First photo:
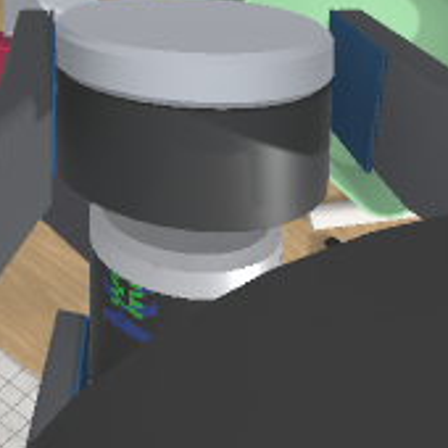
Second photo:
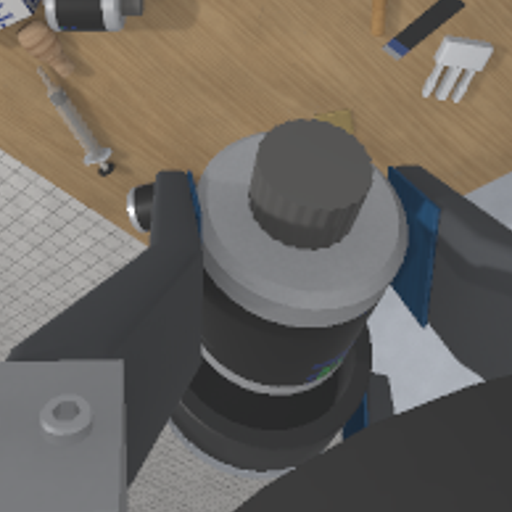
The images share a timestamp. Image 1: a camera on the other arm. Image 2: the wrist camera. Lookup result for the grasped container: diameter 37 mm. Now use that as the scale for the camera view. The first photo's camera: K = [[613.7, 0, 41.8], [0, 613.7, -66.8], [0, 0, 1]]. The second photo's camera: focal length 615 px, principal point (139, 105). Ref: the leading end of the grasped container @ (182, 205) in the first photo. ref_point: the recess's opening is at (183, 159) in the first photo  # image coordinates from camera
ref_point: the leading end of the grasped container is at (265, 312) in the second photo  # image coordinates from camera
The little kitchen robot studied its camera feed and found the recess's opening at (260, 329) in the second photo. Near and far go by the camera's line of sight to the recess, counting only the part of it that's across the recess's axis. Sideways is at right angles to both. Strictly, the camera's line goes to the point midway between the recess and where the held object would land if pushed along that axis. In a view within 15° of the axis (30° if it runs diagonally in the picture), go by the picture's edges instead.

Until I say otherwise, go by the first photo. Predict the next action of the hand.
It's lined up and straight, so push it straight in.
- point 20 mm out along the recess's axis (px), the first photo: (181, 255)
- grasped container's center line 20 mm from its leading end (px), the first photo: (181, 300)
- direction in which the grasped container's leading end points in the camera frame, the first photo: [0.00, -1.00, -0.08]
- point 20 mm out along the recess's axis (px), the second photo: (272, 291)
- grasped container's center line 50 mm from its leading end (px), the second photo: (306, 185)
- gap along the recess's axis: 9.4 mm
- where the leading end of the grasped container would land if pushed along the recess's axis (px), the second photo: (260, 329)
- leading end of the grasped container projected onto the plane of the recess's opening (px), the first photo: (183, 159)
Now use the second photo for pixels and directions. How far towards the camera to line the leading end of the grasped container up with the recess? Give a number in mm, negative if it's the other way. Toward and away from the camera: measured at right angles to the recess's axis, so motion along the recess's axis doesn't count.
0.0
